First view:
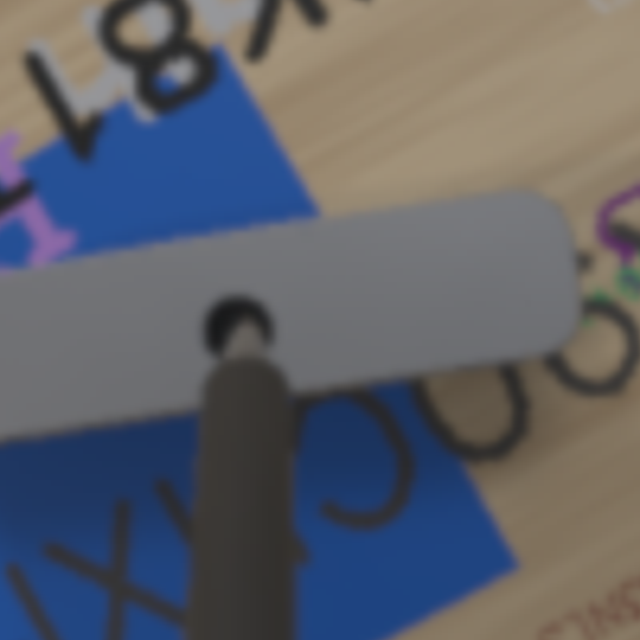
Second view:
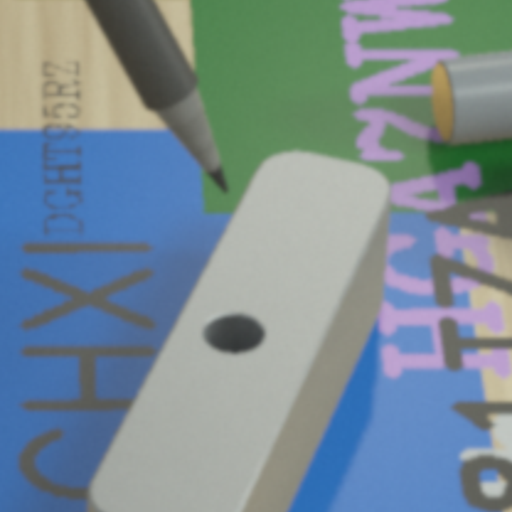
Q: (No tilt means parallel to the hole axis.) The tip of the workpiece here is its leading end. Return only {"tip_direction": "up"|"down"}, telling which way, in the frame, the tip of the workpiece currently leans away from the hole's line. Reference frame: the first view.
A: {"tip_direction": "up"}
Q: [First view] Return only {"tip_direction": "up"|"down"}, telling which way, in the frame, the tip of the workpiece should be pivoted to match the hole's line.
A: {"tip_direction": "down"}
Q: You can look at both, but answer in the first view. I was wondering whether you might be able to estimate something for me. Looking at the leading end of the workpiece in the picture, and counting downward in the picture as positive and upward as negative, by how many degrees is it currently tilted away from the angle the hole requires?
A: -29°
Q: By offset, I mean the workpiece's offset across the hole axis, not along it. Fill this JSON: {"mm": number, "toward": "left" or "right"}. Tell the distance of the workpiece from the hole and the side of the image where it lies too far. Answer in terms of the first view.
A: {"mm": 6, "toward": "right"}
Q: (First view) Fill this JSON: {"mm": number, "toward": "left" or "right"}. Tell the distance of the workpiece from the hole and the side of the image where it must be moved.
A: {"mm": 6, "toward": "left"}
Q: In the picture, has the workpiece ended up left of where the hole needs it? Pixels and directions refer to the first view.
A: No
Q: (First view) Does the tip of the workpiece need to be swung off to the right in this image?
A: Yes.
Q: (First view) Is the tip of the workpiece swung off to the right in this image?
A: No.
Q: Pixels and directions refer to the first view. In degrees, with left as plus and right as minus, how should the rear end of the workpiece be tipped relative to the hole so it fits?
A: +5°
